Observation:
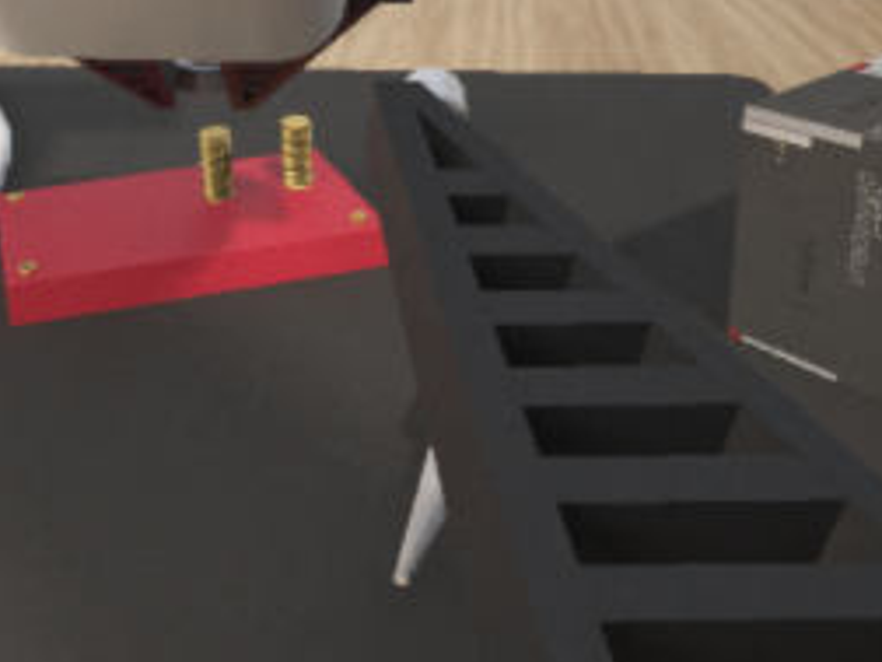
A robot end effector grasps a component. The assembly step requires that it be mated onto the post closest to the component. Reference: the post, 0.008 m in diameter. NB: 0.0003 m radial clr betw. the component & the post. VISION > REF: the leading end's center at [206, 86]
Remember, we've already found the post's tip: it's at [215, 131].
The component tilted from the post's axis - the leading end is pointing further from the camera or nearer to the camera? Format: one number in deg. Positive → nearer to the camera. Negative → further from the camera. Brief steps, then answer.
If it were straight, the component would be seen about 72° from end-on
It's seen about 69° from end-on
Its back end leans 72 - 69 = 3° nearer to the camera, so its leading end points further from the camera
So: -3
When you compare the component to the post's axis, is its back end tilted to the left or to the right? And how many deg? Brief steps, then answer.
Leading end at [206, 86]
10 mm back along its center line: [205, 48]
If it were straight, that would be at [203, 48]
The difference has a component of 1.6 px to the right
At about 4.08 px/mm, that's 1.6 / 4.08 = 0.4 mm
Its back end leans asin(0.4 / 10) = 2° that way, so its leading end points to the left
So: 2° right
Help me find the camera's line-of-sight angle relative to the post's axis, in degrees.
70
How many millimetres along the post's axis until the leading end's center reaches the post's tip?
14.5 mm
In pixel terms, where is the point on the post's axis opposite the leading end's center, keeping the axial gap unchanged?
[211, 78]
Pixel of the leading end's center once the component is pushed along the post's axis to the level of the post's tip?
[209, 141]
